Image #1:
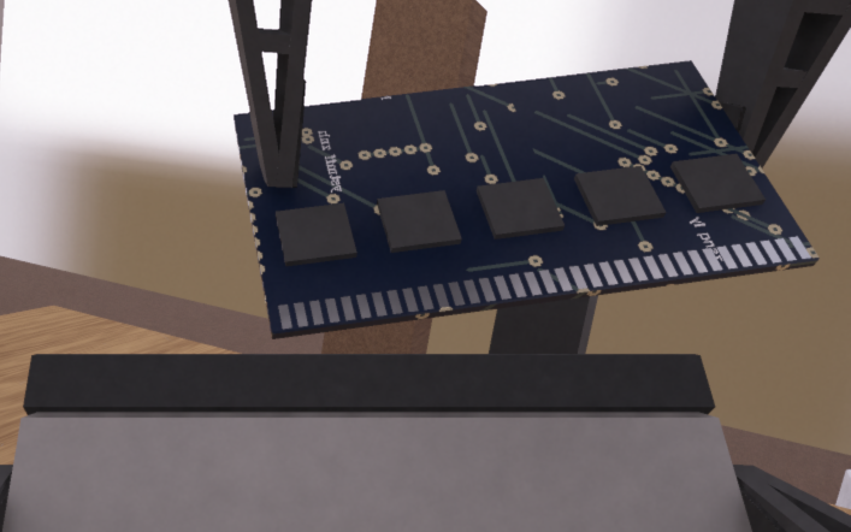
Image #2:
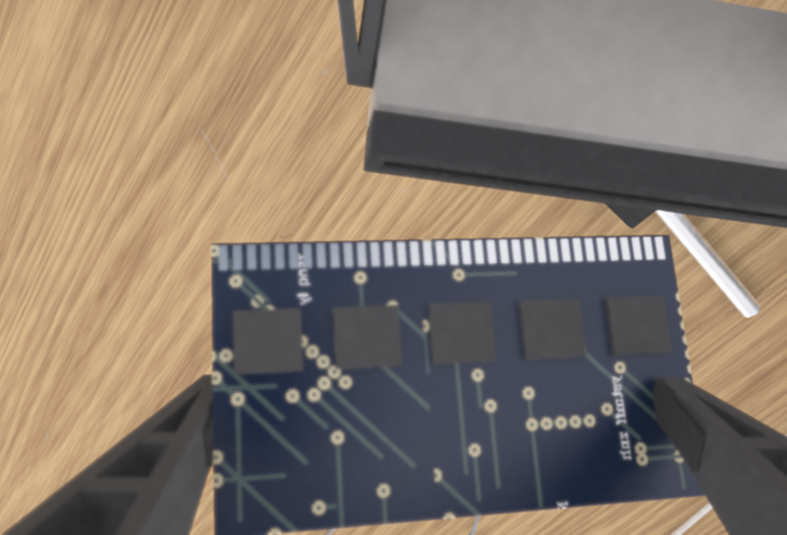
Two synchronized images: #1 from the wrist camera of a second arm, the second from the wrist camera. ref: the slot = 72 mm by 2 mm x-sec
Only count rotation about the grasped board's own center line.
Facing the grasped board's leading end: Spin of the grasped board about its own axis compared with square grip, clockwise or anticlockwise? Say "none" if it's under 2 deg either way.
anticlockwise
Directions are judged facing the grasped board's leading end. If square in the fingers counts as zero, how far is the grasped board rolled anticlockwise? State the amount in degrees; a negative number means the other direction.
9
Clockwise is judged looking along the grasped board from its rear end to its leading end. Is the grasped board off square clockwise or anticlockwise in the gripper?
clockwise
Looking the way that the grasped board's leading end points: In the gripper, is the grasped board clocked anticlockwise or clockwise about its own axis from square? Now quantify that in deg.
9 deg clockwise
